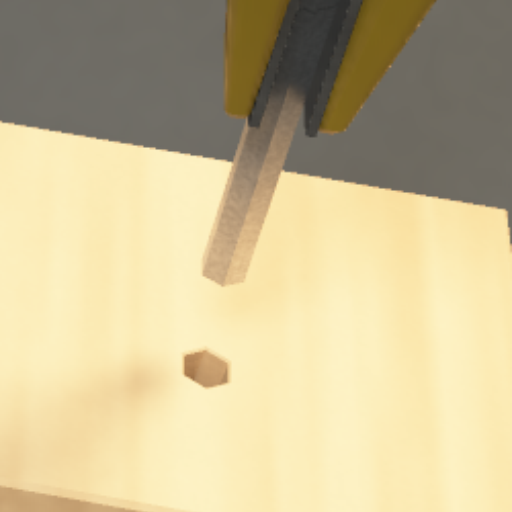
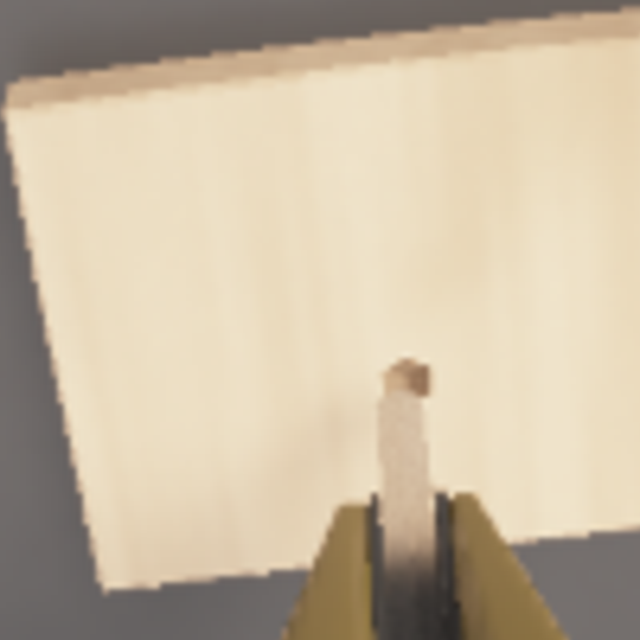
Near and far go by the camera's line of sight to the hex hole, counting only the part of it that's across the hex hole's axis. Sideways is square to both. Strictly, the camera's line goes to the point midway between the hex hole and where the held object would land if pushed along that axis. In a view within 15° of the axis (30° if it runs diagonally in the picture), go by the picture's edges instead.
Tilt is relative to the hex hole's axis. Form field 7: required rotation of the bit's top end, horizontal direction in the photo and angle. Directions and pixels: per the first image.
Right, 3°
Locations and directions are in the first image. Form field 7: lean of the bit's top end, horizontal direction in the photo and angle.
Left, 3°
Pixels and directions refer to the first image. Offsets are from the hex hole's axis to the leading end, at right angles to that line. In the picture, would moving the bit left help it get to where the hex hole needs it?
No
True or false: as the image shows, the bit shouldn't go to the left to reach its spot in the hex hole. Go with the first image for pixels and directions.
True
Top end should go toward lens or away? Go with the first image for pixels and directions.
toward
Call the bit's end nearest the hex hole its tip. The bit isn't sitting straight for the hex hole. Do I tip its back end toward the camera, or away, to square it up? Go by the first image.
Toward
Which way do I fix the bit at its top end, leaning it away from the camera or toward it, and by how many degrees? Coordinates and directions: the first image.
Toward the camera, 3°
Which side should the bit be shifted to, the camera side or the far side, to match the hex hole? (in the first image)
The camera side, 2.8 mm.
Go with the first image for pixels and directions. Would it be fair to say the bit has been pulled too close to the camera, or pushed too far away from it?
pushed
